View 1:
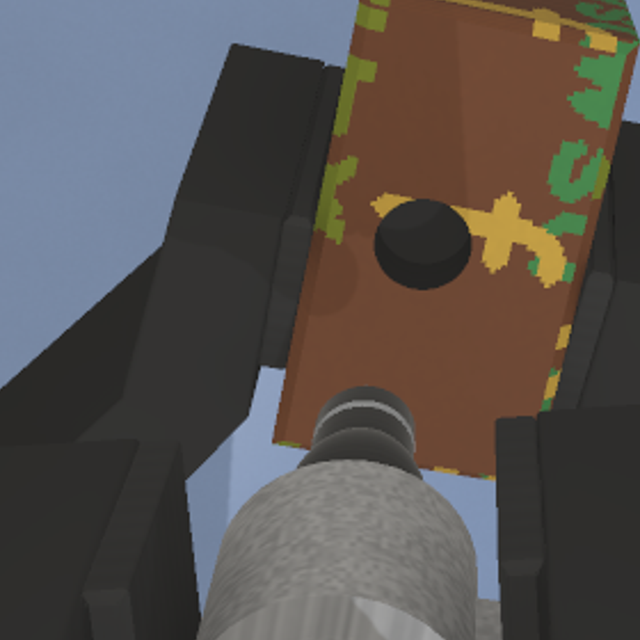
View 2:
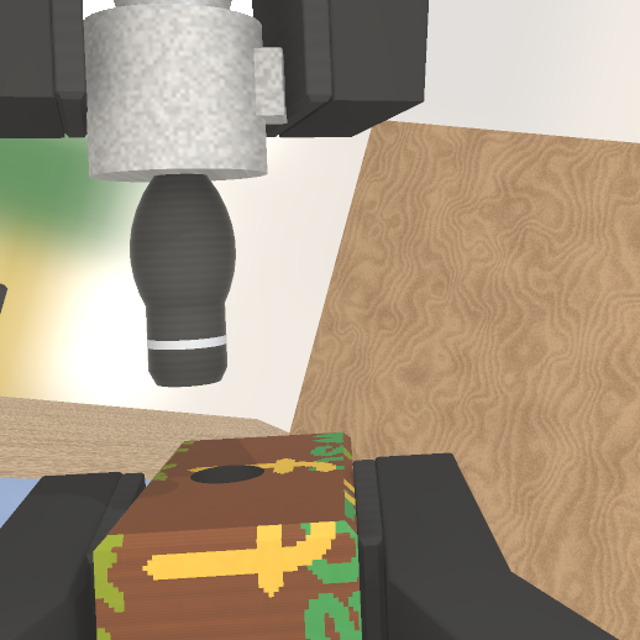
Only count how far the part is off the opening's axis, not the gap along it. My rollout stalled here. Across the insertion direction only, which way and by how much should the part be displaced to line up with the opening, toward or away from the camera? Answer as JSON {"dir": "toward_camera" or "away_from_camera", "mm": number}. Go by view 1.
{"dir": "toward_camera", "mm": 9.2}
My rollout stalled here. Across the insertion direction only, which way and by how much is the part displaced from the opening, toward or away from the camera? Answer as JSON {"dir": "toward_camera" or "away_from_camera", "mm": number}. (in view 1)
{"dir": "away_from_camera", "mm": 9.2}
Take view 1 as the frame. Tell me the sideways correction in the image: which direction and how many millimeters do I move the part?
Right, 2.6 mm
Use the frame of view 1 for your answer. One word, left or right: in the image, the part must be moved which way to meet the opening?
right
